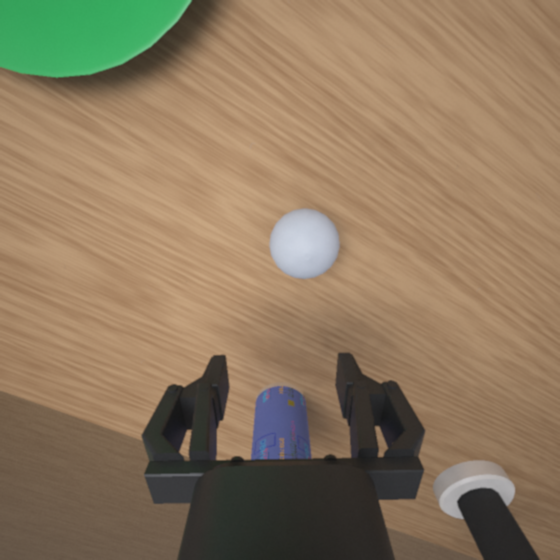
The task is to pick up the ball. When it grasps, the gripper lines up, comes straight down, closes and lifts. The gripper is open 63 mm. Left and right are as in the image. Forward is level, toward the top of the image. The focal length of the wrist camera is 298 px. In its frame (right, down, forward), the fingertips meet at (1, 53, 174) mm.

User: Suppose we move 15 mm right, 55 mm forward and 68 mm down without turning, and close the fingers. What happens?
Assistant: It's held firmly, and lifts cleanly.

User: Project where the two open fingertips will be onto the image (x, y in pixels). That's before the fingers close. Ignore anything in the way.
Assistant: (257, 244) and (346, 242)
